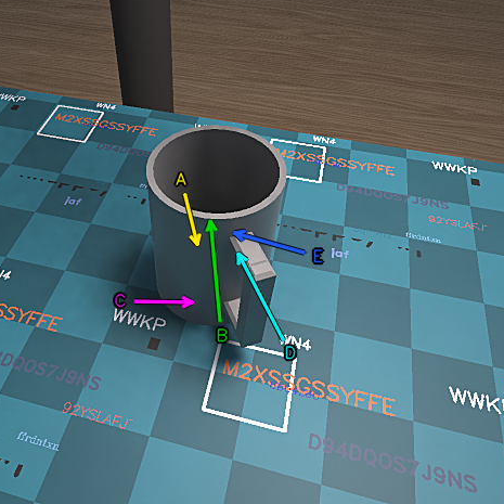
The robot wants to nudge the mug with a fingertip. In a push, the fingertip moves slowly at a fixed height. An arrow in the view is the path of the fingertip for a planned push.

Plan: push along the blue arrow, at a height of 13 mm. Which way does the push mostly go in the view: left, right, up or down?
left

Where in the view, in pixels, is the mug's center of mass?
(216, 244)

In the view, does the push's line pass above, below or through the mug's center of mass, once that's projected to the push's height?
Above it

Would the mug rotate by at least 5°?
Yes.
